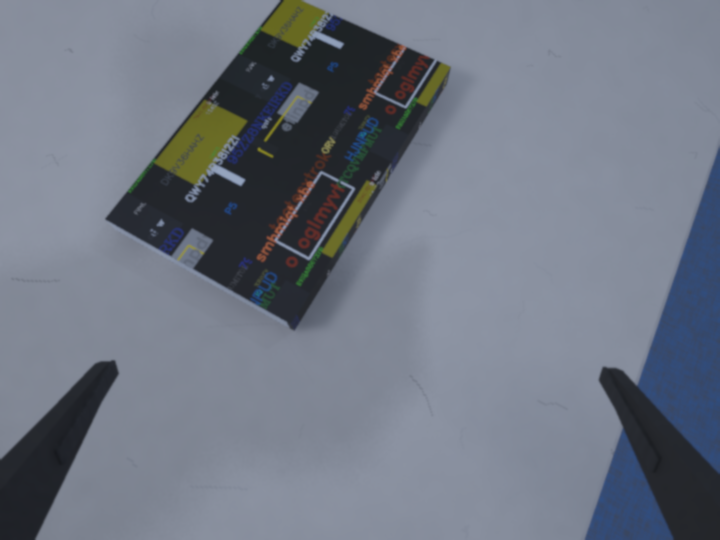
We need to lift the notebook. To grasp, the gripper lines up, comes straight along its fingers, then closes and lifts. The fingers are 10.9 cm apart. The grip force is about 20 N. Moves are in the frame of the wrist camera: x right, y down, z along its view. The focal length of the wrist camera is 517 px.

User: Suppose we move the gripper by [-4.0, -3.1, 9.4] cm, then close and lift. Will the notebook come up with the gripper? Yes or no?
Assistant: No
